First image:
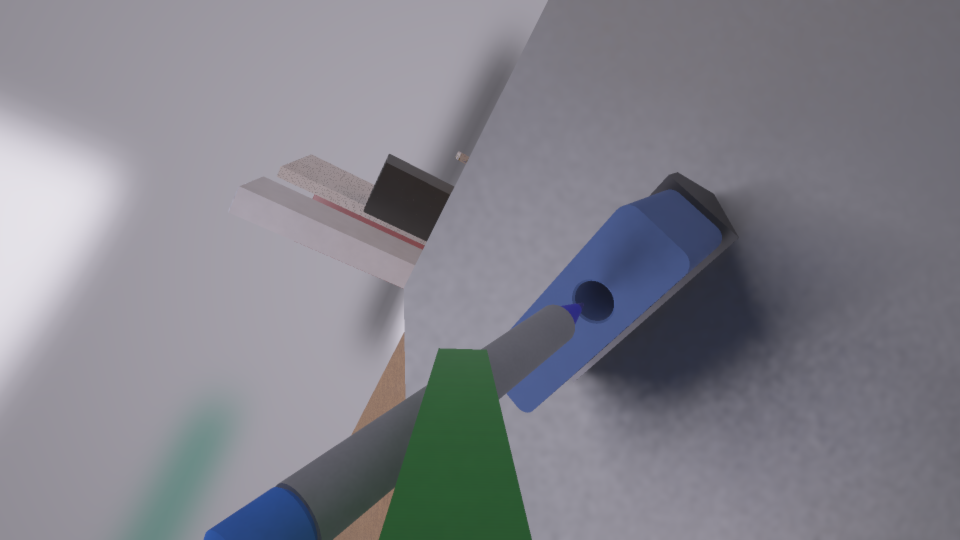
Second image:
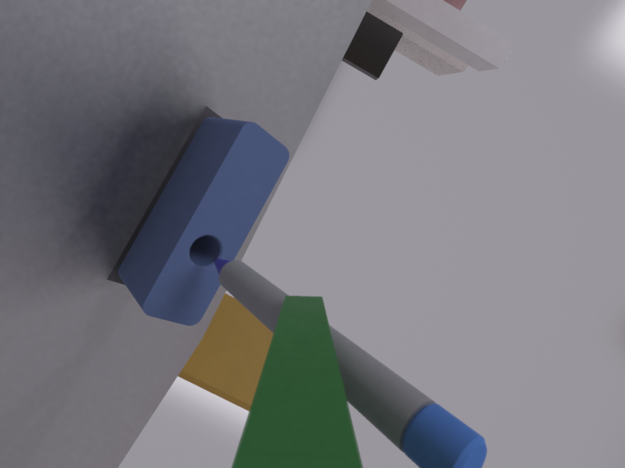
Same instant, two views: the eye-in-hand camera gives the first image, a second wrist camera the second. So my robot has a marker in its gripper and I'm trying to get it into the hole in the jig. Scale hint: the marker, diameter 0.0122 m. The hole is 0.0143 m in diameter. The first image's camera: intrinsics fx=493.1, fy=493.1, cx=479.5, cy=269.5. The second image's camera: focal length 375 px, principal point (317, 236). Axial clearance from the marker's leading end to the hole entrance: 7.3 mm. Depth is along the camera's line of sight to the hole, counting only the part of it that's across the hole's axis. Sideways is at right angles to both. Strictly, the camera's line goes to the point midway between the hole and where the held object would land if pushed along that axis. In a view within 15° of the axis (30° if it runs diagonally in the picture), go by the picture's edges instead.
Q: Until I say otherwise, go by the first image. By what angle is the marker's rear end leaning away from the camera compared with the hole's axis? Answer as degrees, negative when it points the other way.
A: -1

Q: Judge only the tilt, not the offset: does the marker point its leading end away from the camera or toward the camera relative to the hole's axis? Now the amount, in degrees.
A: Away, 1 deg

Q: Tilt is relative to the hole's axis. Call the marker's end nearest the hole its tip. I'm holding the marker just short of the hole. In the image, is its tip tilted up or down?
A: Up
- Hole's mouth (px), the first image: (593, 301)
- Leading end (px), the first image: (582, 304)
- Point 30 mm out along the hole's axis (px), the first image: (549, 330)
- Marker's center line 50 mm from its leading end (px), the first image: (499, 366)
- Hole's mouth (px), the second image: (206, 251)
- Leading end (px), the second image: (214, 259)
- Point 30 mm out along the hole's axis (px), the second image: (238, 276)
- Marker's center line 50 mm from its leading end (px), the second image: (275, 308)
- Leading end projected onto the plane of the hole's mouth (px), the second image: (207, 253)
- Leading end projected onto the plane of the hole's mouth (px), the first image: (592, 298)

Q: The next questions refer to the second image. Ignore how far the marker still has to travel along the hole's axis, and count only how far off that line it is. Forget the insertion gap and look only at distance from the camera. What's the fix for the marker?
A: Move it toward the camera.

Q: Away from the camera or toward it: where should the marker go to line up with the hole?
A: Toward it
